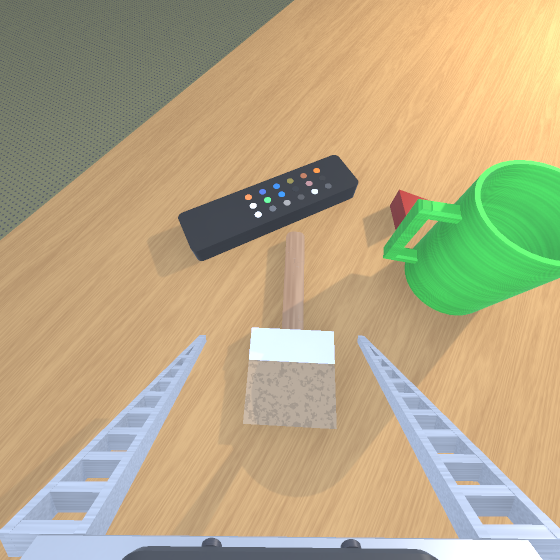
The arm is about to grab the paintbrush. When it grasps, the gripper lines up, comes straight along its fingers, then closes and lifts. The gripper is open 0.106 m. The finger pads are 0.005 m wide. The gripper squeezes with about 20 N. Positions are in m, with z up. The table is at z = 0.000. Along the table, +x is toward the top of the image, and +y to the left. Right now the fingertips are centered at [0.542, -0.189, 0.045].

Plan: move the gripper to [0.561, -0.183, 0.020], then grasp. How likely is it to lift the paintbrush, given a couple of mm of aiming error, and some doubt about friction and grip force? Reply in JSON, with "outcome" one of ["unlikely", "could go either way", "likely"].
{"outcome": "unlikely"}

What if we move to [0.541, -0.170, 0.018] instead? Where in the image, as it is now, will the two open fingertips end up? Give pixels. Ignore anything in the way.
[191, 345] and [324, 346]

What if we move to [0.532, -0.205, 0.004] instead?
[236, 359] and [364, 359]

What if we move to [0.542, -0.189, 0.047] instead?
[205, 337] and [358, 338]

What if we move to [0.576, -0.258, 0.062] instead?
[305, 283] and [459, 284]
